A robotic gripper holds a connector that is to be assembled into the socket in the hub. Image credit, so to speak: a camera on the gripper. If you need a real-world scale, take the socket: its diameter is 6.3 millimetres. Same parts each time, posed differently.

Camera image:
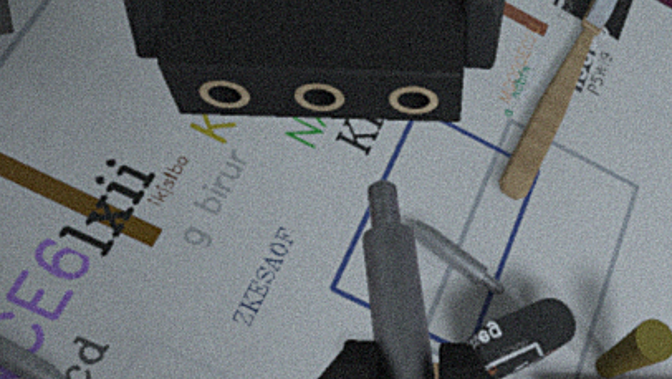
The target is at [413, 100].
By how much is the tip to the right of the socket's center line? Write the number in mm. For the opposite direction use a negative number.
-5.4
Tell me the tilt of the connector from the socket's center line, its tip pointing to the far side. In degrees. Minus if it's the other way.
7
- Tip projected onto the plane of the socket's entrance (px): [385, 102]

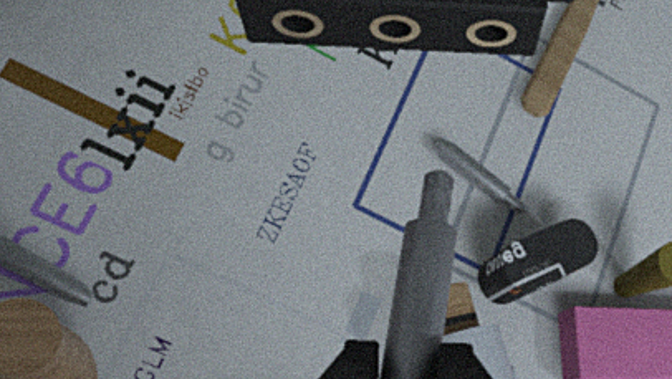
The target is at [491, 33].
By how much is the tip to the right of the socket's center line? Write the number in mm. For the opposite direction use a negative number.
-8.9
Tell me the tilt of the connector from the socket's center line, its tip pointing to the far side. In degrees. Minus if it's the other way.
6
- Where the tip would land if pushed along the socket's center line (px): [443, 38]

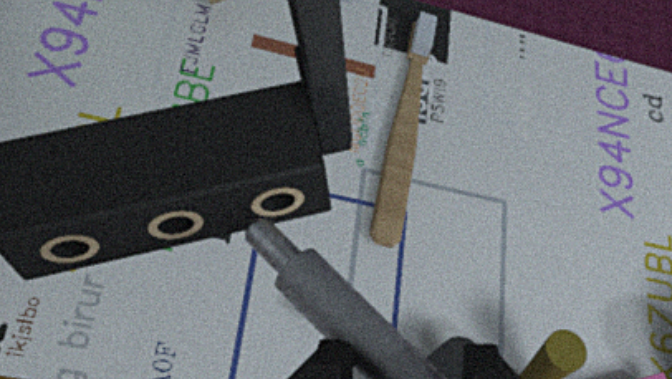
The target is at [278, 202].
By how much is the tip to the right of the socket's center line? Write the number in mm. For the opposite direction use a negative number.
-5.0
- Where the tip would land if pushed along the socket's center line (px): [250, 209]

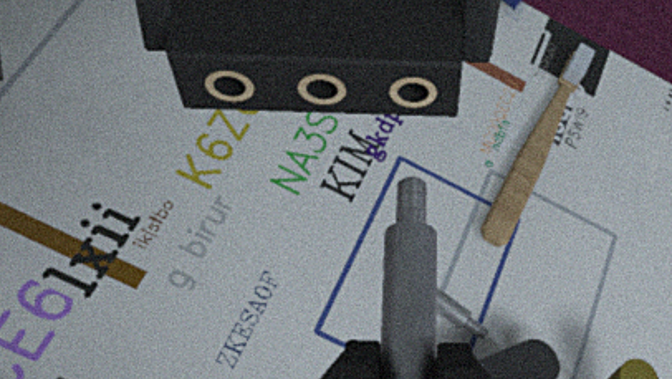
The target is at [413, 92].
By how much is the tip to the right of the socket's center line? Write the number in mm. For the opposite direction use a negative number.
0.0
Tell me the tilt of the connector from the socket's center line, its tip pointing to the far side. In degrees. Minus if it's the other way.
0
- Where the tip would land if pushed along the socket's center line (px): [413, 84]

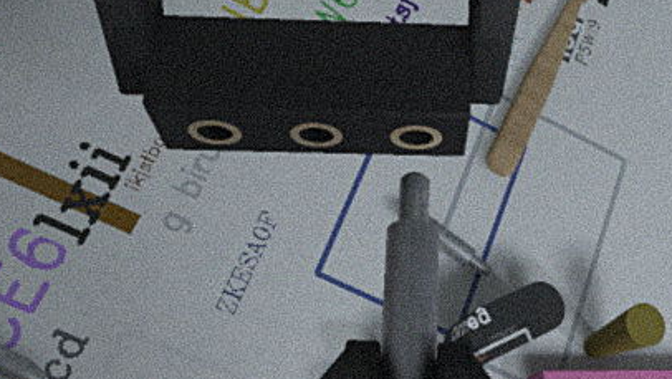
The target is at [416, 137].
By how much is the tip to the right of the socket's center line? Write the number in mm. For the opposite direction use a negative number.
-0.2
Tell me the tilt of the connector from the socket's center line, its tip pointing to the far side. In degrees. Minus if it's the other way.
6
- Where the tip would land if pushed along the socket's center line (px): [415, 146]

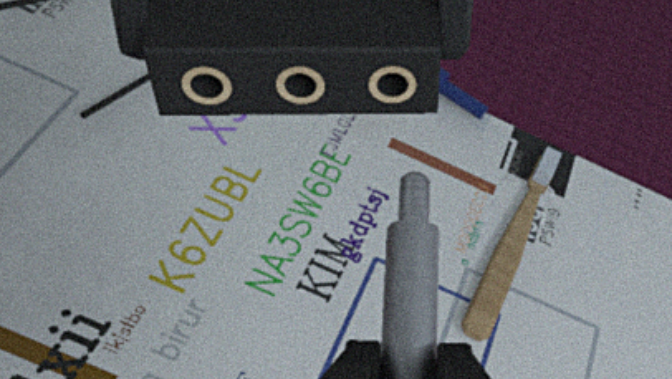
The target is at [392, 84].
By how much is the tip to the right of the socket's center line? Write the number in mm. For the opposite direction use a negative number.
3.3
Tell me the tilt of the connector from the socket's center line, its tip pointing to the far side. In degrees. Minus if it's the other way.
-13
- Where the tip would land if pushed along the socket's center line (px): [409, 89]

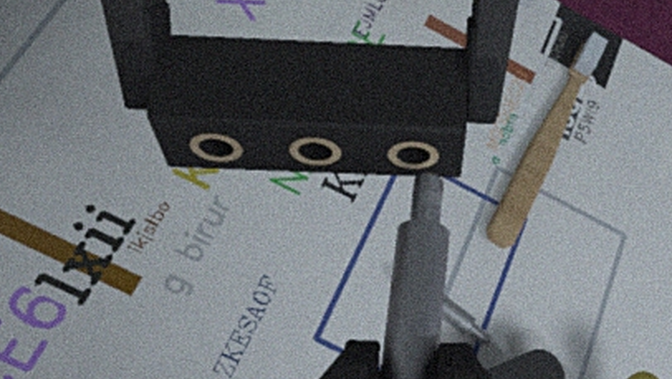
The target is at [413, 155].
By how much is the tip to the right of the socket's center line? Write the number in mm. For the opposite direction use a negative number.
3.0
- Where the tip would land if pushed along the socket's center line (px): [429, 156]

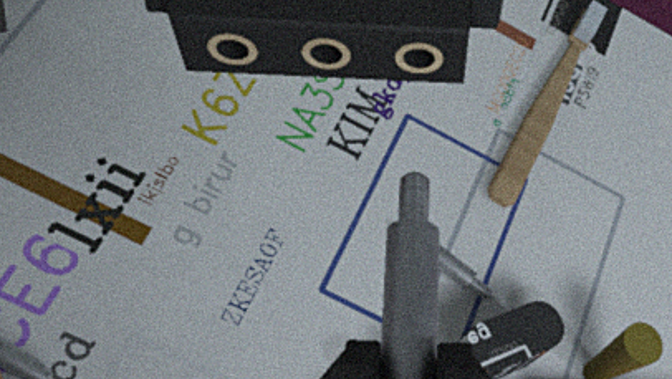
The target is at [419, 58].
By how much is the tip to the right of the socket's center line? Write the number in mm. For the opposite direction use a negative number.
0.0
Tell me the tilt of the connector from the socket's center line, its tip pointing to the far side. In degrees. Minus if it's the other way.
0
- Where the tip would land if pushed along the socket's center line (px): [419, 58]
